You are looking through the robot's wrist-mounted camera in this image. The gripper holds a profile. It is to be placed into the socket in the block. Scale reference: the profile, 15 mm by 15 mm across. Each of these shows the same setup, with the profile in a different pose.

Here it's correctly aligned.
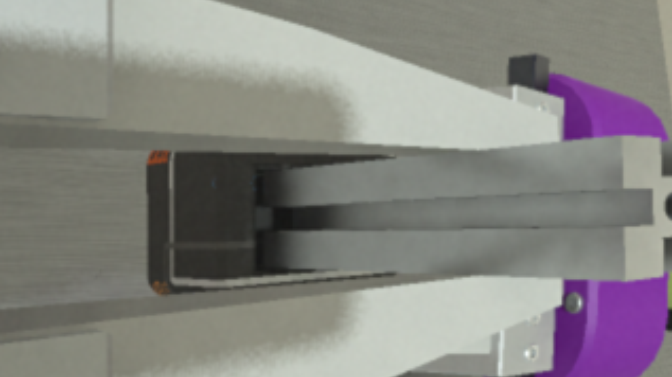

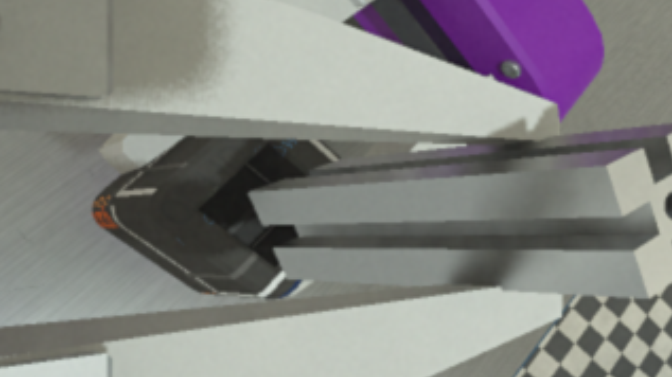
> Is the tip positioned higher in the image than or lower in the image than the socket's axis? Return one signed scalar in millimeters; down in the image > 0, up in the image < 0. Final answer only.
2.4
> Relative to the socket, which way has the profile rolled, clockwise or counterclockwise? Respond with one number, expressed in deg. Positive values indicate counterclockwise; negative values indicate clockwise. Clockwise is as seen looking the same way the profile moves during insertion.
-26
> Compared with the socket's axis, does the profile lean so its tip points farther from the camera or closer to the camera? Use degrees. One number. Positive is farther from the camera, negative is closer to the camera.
0
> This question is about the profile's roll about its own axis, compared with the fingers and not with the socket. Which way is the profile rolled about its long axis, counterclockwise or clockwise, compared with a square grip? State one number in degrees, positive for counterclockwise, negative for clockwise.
22
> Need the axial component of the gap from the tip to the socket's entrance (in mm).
19.6 mm

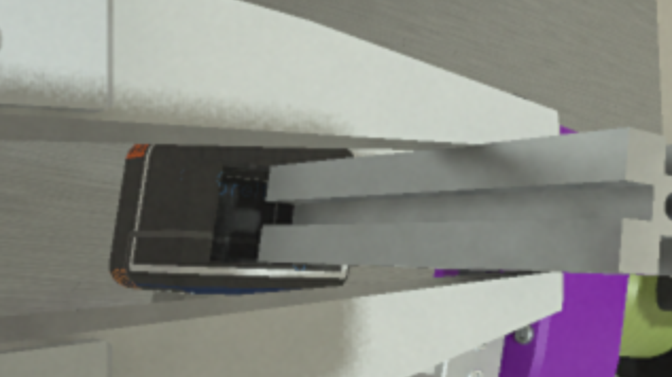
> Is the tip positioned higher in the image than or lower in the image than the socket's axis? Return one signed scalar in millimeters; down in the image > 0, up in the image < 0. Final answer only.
0.3
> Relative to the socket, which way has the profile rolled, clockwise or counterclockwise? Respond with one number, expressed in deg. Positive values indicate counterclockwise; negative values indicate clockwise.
0
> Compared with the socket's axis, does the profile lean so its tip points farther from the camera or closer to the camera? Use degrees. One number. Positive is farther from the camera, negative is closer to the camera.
0
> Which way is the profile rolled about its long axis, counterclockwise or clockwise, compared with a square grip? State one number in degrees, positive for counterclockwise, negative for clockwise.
-7
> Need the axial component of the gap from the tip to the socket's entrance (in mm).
15.3 mm

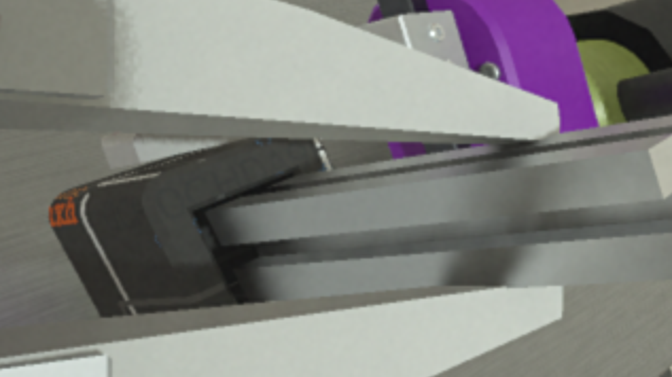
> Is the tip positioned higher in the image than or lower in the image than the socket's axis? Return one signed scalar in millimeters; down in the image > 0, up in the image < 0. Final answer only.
-0.1
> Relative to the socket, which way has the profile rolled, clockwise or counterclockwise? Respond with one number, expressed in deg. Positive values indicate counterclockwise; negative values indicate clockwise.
0
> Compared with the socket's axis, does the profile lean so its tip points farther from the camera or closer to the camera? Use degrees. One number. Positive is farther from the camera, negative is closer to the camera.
0
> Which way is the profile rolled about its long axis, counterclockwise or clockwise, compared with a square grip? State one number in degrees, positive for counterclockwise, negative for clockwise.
22
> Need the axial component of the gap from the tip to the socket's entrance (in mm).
1.4 mm
